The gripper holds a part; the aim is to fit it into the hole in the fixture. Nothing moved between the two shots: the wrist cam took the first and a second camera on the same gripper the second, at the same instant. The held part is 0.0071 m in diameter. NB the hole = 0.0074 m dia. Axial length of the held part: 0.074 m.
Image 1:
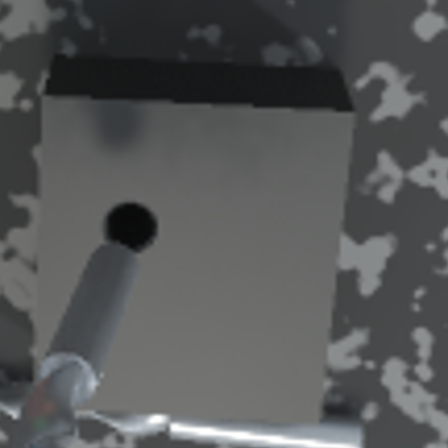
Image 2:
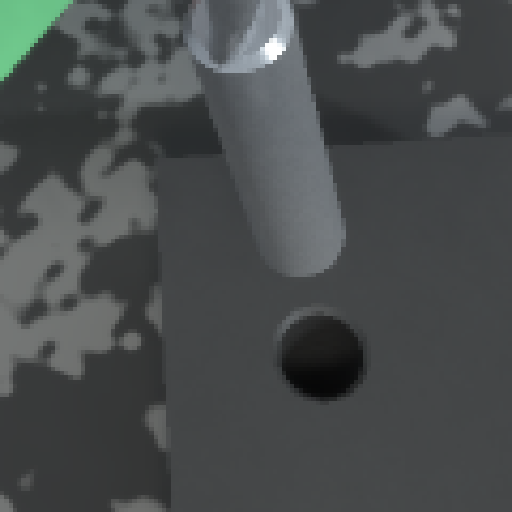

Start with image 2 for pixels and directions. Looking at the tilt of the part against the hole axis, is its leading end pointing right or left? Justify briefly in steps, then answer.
Leading end at (301, 237)
30 mm back along its center line: (243, 43)
If it were straight, that would be at (303, 27)
The difference has a component of 58.9 px left
At about 15.62 px/mm, that's 58.9 / 15.62 = 3.8 mm
Its tail end leans asin(3.8 / 30) = 7° that way, so its leading end points right
So: right

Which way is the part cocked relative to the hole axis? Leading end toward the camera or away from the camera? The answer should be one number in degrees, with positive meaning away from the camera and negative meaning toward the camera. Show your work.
If it were straight, the part would be seen about 26° from end-on
It's seen about 24° from end-on
Its tail end leans 26 - 24 = 2° toward the camera, so its leading end points away from the camera
So: +2
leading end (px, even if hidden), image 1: (114, 264)
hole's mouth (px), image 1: (129, 227)
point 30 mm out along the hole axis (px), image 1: (122, 316)
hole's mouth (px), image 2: (320, 352)
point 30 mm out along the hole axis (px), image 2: (326, 189)
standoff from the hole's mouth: 18.2 mm
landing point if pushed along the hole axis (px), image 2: (300, 330)
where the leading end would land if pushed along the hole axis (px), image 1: (119, 214)

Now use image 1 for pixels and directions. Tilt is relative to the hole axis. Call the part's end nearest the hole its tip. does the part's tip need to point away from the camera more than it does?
yes

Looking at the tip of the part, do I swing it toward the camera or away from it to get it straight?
Away

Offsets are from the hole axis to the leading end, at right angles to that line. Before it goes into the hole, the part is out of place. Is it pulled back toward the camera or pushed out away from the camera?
Pulled back

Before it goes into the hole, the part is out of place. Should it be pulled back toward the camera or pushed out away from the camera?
Pushed out
